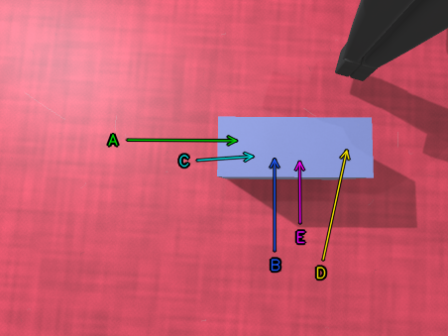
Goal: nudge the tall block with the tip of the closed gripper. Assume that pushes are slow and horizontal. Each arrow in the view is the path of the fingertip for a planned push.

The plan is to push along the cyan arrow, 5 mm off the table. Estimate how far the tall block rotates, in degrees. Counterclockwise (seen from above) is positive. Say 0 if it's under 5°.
0
